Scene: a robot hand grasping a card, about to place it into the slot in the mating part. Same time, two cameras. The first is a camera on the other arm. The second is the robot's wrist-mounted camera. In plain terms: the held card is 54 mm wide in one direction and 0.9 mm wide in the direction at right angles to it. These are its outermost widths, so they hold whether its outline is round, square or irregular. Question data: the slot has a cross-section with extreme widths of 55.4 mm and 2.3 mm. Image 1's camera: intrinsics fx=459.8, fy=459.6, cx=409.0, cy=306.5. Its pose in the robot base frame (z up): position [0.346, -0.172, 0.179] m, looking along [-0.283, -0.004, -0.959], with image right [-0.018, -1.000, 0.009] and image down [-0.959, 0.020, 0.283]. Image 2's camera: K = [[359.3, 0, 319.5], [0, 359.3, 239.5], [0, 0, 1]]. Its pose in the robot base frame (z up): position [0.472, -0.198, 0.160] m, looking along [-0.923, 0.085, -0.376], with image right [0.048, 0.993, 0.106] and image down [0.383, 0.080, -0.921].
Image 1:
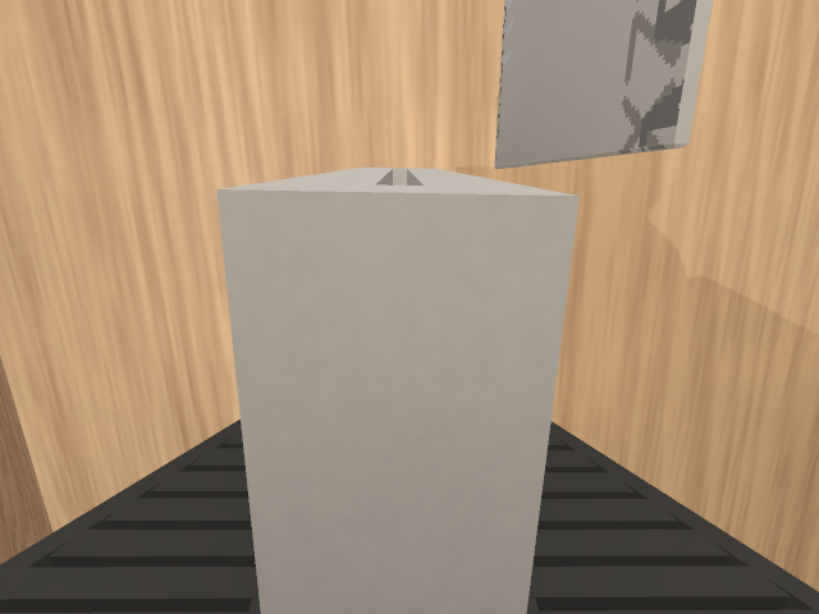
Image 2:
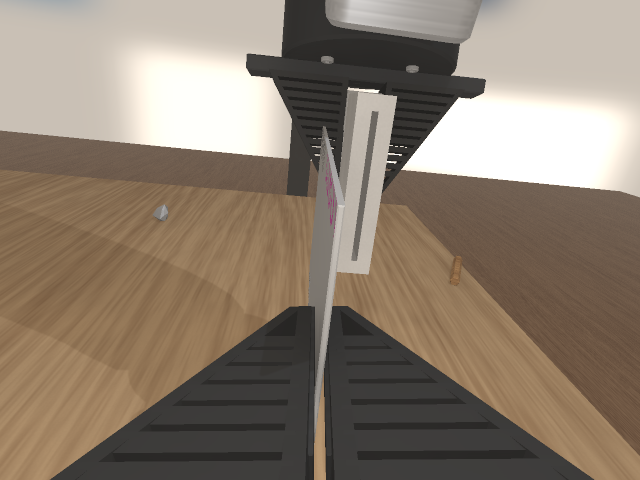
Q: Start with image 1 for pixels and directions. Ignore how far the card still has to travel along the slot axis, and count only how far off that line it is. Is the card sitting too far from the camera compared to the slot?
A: Yes
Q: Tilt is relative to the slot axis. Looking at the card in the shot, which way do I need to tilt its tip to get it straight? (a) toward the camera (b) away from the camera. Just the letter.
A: b
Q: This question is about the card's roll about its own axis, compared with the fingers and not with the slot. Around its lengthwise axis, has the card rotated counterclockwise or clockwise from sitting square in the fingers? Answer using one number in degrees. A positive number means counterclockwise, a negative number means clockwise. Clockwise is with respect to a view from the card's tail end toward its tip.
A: -6
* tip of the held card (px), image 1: (544, 163)
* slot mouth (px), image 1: (400, 172)
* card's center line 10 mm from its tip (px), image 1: (552, 68)
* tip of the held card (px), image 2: (316, 203)
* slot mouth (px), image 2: (363, 191)
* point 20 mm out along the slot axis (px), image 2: (372, 206)
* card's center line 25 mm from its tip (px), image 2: (317, 228)
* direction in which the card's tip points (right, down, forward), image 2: [-0.01, -0.40, 0.92]
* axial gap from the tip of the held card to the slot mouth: 1.2 mm
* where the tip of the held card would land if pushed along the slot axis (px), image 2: (316, 202)
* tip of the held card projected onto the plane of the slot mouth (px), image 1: (542, 174)
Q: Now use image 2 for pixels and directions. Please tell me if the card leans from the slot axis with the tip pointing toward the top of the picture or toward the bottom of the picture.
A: up
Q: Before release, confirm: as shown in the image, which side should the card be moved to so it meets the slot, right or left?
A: Right
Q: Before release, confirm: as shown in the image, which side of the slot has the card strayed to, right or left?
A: Left
